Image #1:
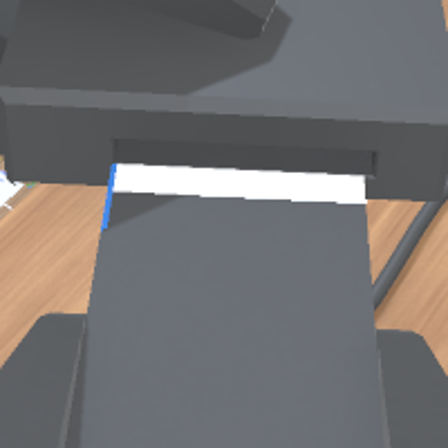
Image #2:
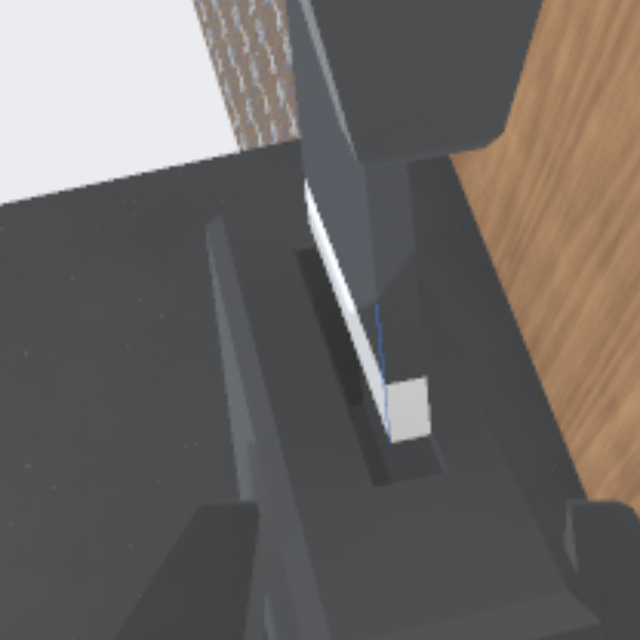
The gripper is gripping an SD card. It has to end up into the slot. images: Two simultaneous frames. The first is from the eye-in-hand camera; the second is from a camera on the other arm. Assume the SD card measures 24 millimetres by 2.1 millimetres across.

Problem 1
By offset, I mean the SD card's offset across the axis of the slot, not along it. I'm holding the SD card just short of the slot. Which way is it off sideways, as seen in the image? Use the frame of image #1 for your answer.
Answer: Left.
